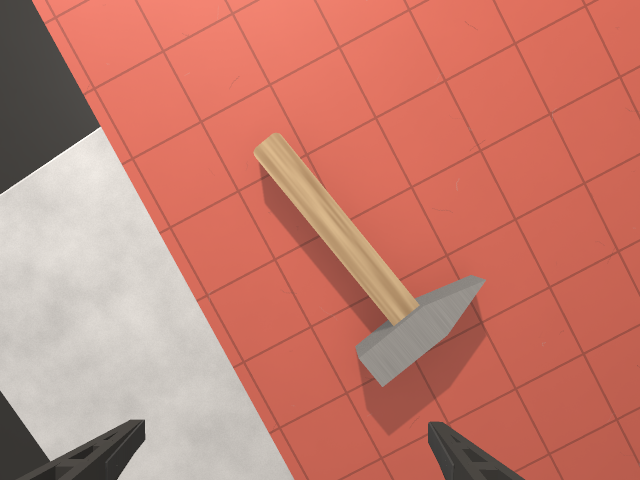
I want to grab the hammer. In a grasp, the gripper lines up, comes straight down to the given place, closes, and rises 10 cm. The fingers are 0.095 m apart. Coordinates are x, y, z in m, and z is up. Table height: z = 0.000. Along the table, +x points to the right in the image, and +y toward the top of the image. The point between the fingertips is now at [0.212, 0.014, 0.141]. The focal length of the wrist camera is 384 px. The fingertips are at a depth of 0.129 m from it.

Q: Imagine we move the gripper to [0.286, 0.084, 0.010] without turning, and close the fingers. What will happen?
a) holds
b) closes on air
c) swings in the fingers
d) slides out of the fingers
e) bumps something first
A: e

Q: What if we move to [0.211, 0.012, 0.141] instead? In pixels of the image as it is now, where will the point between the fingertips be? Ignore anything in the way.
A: [282, 434]

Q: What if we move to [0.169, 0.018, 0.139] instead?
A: [159, 415]

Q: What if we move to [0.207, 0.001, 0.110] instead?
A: [281, 420]

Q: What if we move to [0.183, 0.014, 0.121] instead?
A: [216, 402]

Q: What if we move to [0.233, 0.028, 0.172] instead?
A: [356, 440]

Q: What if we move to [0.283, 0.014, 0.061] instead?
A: [429, 351]

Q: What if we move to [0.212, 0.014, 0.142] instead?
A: [286, 432]
